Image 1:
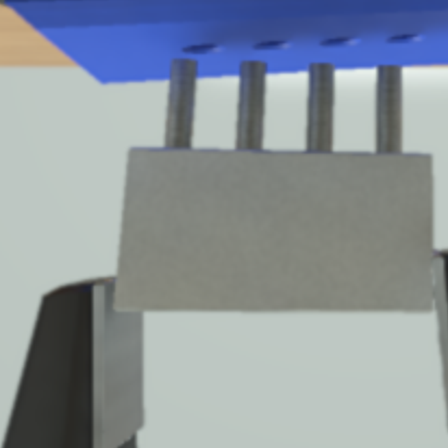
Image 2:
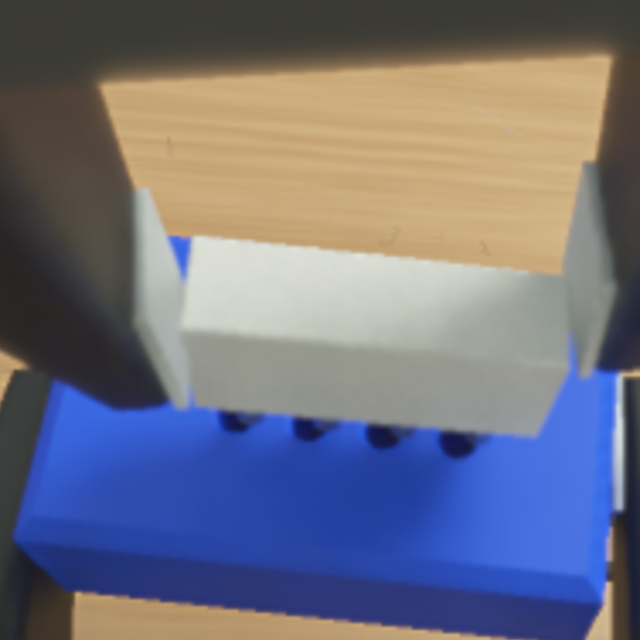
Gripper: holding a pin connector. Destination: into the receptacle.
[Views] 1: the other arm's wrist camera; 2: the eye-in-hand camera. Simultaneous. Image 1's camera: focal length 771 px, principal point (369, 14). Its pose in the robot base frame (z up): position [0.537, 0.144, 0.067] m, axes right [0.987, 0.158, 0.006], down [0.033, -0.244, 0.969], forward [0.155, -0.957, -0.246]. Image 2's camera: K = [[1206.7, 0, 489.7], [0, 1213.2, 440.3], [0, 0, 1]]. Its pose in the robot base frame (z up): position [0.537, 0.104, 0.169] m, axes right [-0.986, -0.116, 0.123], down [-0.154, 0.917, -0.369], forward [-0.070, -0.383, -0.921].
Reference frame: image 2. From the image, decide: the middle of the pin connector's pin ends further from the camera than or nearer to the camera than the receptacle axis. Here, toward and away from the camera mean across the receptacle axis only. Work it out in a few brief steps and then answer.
Image 2: leading end at (366, 421), receptacle at (346, 426)
Image 1: leading end at (287, 63), receptacle at (306, 44)
Let g be the gap along the axis, d the offset away from image 2's camera, and s the offset to the right in image 2
s ≈ 2.2 mm
In image 2 it looks 0.2 mm out along the axis: 0.39 g + 0.92 d - 0.02 s = 0.2
In image 1 it looks 2.2 mm out along the axis: 0.98 g + 0.2 d + 0.04 s = 2.2
Solving: g = 2.3 mm, d = -0.7 mm
Answer: Nearer
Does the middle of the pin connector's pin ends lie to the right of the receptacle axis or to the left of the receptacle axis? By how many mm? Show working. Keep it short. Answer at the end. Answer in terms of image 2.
Leading end at (366, 421), receptacle at (346, 426)
Gap along the axis ≈ 2.3 mm
Pushed straight in, it lands at (367, 430)
Its miss has a component of 20.7 px to the right
Scale that way ≈ 9.33 px/mm
Offset = 20.7 / 9.33 = 2.2 mm
Answer: 2.2 mm right
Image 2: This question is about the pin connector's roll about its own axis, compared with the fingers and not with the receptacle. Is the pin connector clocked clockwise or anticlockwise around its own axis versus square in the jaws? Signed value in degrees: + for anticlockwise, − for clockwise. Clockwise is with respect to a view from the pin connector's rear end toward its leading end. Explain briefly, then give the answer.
Across its leading end, its midline runs from (238, 410) to (491, 432)
Square in the fingers, that would run from (237, 427) to (490, 416)
So it's rolled about 8° clockwise
Answer: -8
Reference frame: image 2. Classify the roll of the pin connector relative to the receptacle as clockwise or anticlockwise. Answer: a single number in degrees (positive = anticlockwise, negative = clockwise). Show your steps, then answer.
Across its leading end, its midline runs from (238, 410) to (491, 432)
Matched to the receptacle, that would run from (239, 402) to (490, 440)
So it's rolled about 4° anticlockwise
Answer: +4
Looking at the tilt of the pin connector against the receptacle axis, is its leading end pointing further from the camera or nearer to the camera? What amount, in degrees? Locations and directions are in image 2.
1 degree further
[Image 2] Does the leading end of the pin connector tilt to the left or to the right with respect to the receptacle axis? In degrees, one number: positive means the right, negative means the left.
-5
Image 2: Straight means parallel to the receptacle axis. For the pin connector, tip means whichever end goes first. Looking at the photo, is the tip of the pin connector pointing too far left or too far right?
It's pointing too far left.
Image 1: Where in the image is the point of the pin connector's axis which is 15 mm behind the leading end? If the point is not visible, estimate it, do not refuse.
(282, 194)
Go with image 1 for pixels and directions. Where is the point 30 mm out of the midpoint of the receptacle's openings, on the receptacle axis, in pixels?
(323, 309)
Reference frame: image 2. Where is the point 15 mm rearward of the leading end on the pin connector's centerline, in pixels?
(374, 361)
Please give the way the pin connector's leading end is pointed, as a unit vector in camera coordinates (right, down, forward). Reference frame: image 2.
[-0.14, 0.37, 0.92]
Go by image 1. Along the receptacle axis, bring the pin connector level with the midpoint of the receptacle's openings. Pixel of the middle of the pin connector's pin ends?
(286, 44)
